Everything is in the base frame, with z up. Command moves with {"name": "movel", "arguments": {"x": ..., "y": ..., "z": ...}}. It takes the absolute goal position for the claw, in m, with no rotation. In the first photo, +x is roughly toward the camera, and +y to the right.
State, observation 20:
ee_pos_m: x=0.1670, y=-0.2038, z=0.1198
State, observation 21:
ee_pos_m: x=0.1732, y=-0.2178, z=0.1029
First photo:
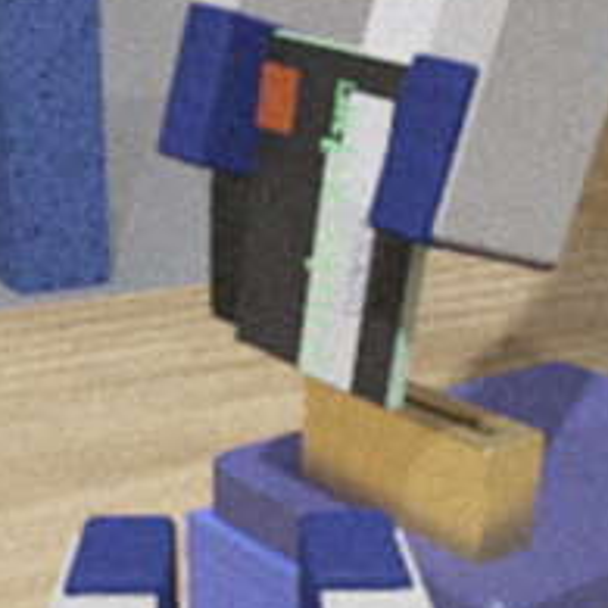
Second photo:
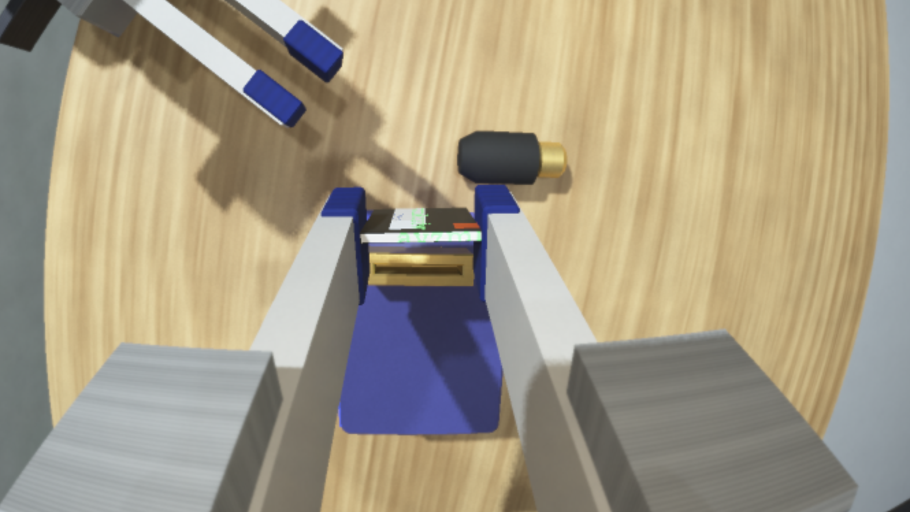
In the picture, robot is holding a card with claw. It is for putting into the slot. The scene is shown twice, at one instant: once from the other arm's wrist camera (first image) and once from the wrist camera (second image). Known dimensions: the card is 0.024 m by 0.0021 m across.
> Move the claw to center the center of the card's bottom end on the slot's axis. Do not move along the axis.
{"name": "movel", "arguments": {"x": 0.1629, "y": -0.2049, "z": 0.1029}}
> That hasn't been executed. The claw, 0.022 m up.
{"name": "movel", "arguments": {"x": 0.1732, "y": -0.2178, "z": 0.1249}}
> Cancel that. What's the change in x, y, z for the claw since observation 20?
x=0.0062, y=-0.0140, z=-0.0169
